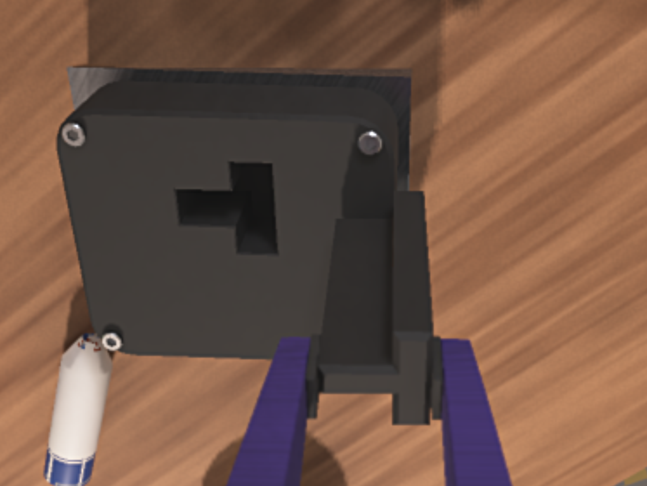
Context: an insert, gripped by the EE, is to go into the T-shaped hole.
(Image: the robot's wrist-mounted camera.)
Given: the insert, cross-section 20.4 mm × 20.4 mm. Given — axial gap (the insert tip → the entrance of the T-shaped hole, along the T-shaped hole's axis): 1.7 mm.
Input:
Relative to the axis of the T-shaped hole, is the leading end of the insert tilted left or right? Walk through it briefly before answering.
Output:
Leading end at (379, 229)
50 mm back along its center line: (376, 342)
If it were straight, that would be at (365, 339)
The difference has a component of 11.3 px right
At about 5.23 px/mm, that's 11.3 / 5.23 = 2.2 mm
Its rear end leans asin(2.2 / 50) = 3° that way, so its leading end points left
Final answer: Left

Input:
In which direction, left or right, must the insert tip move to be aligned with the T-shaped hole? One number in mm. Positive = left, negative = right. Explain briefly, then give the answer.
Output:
Leading end at (379, 229), T-shaped hole at (226, 208)
Gap along the axis ≈ 1.7 mm
Pushed straight in, it lands at (380, 226)
Its miss has a component of 152.3 px right
Scale that way ≈ 4.26 px/mm
Offset = 152.3 / 4.26 = 35.8 mm
Final answer: 35.8
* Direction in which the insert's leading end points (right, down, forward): [-0.01, -0.55, 0.83]
